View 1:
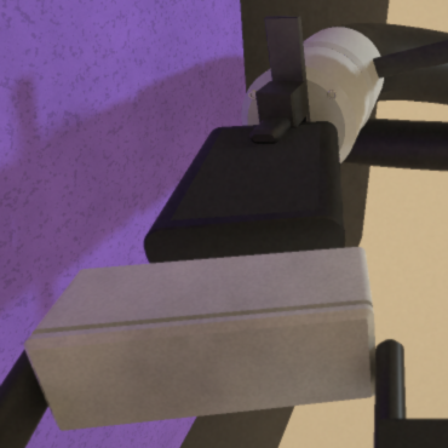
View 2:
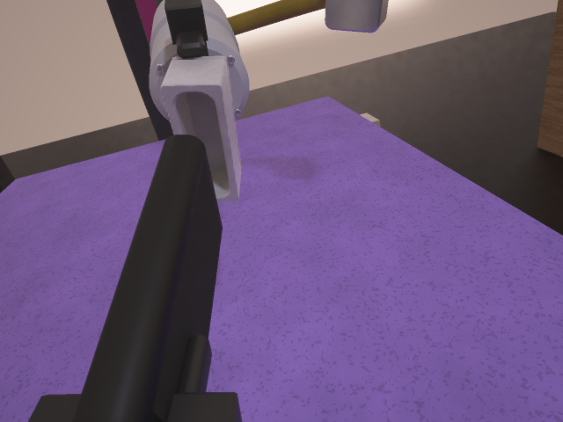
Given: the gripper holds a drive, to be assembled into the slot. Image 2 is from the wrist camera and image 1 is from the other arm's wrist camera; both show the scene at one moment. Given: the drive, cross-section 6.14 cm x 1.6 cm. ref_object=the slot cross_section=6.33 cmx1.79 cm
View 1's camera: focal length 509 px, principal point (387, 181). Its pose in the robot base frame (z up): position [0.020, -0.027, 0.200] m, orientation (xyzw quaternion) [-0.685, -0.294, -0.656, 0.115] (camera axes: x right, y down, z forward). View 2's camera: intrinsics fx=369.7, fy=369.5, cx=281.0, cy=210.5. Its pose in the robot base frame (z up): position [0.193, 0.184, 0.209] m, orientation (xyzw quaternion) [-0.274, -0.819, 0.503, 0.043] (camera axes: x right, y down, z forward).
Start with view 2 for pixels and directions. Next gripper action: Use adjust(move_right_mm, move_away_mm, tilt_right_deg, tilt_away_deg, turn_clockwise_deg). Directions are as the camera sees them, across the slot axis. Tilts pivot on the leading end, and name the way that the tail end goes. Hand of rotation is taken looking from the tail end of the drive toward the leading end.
adjust(0.0, 0.0, 0, 0, 0)
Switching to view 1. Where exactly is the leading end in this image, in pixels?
(246, 245)
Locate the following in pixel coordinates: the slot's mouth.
(232, 298)
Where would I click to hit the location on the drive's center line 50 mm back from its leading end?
(263, 179)
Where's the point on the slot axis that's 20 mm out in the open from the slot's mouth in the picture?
(243, 257)
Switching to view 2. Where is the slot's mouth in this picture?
(204, 152)
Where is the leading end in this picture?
(196, 190)
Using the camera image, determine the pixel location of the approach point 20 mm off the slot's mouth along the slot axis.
(199, 180)
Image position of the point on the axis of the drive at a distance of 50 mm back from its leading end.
(175, 292)
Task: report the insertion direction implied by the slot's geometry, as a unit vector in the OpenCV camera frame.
[-0.01, -0.74, 0.67]
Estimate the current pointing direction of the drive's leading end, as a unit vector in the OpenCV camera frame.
[-0.01, -0.74, 0.67]
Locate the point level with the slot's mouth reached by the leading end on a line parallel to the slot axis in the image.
(204, 152)
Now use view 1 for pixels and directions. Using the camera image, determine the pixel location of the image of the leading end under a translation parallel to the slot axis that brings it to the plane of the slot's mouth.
(232, 298)
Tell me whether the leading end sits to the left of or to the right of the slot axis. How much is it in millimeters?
0 mm
